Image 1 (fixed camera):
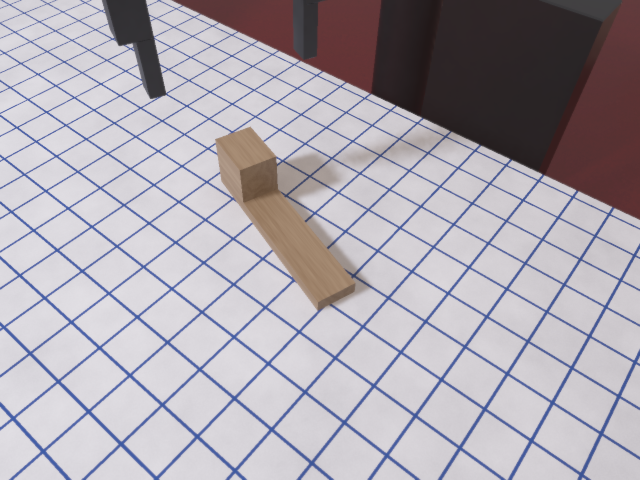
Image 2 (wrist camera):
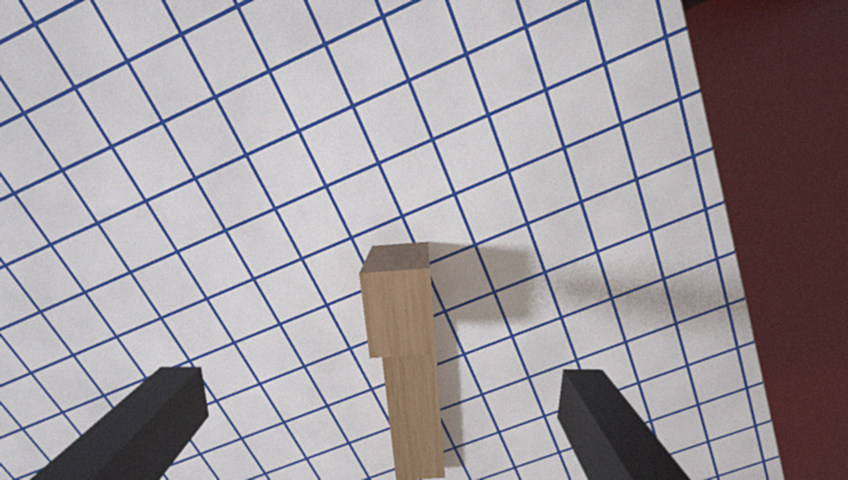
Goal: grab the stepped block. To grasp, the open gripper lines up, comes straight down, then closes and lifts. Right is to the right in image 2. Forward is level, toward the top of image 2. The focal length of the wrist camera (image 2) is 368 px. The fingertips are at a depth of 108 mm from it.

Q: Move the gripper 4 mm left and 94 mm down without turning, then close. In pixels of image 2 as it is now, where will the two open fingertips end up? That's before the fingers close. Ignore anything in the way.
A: (297, 276) and (488, 278)

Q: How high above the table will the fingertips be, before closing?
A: 17 mm

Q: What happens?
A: It's held firmly, and lifts cleanly.

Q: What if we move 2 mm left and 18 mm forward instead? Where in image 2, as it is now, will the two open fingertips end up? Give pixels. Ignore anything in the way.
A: (190, 333) and (556, 336)

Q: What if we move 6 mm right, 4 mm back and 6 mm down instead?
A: (241, 388) and (569, 390)
